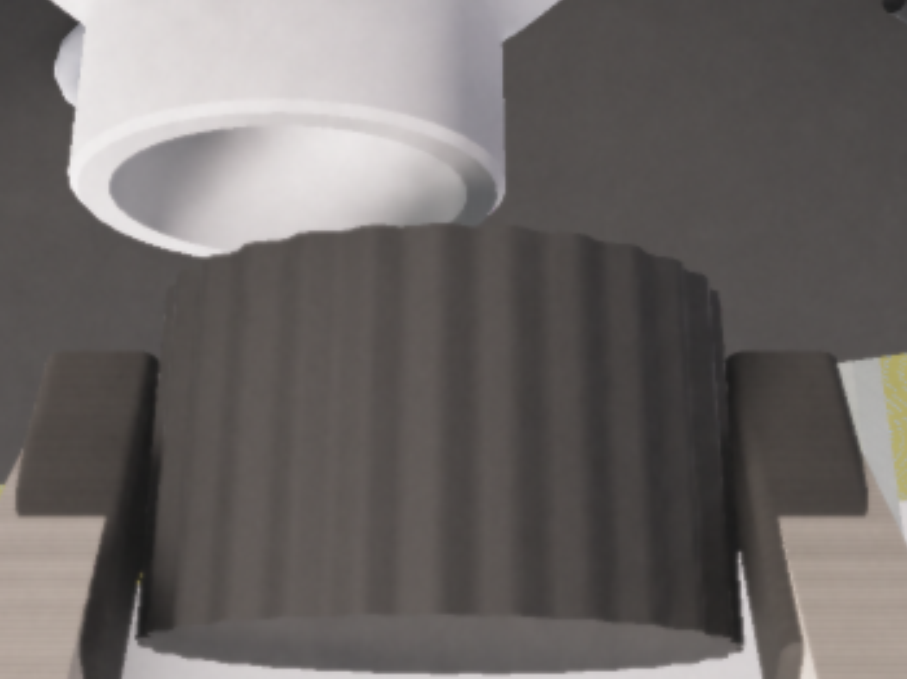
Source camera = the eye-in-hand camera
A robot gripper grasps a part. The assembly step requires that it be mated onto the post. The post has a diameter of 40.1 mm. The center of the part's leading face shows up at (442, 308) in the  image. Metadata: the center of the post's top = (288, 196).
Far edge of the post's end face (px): (294, 265)
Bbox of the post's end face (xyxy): [77, 112, 496, 264]
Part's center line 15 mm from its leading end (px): (441, 491)
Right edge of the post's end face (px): (496, 199)
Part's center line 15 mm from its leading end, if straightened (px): (443, 490)
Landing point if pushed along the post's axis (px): (442, 174)
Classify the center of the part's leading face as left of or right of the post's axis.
Right
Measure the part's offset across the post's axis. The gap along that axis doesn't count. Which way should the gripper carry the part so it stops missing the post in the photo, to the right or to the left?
It should carry it to the left.
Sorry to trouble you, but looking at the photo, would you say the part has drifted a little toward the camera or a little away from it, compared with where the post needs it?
toward
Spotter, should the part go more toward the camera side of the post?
No
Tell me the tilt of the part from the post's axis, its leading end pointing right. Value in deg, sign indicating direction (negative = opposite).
1
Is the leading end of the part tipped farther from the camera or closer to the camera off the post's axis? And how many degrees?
2° closer
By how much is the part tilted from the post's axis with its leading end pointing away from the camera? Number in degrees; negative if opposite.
-2
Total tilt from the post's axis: 2°
